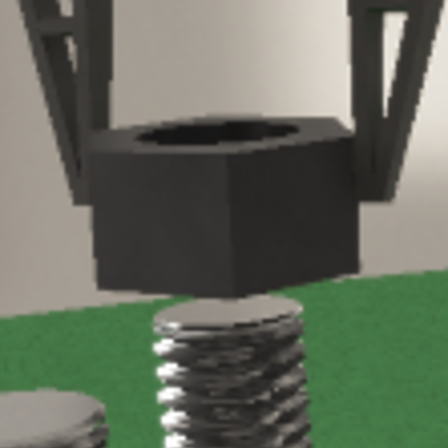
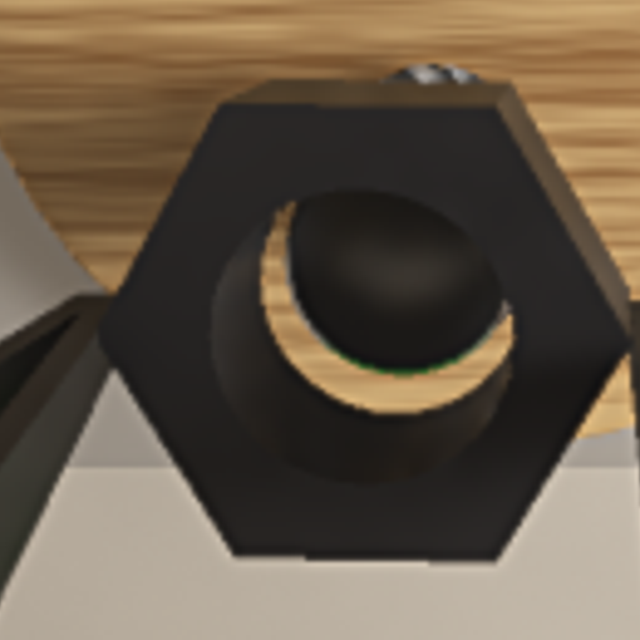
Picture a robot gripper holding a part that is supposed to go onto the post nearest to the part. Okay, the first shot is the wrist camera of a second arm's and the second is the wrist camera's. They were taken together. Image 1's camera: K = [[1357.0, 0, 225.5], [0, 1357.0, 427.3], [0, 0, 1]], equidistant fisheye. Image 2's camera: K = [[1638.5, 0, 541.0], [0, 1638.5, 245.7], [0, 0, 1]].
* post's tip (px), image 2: (400, 266)
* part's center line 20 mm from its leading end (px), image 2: (362, 338)
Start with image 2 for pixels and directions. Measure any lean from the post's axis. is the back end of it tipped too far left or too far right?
left
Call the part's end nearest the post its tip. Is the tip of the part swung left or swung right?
It's swung right.
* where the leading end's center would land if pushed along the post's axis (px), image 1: (228, 309)
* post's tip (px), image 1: (227, 309)
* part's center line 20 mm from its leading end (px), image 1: (217, 135)
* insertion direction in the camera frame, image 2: [-0.01, -0.24, 0.97]
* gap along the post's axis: 7.0 mm
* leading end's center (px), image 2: (393, 284)
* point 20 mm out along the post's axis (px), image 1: (216, 180)
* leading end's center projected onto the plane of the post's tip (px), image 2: (398, 266)
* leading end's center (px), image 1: (224, 264)
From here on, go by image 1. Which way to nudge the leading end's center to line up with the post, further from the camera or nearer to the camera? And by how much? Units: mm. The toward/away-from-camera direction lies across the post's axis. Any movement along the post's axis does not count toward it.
further, 0.1 mm
